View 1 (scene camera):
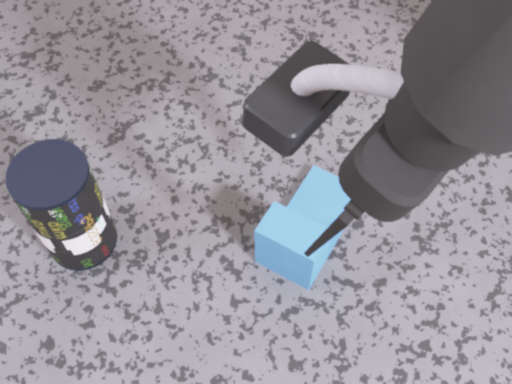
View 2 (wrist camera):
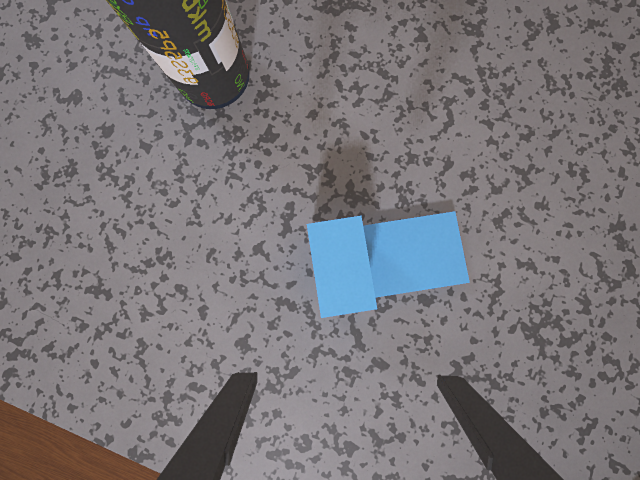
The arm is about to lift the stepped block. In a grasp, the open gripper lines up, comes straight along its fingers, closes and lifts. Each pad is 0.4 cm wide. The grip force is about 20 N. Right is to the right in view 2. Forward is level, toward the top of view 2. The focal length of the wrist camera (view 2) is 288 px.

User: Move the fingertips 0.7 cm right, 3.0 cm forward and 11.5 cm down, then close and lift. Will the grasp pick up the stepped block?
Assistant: Yes

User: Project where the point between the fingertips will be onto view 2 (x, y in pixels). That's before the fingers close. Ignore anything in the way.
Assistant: (341, 279)
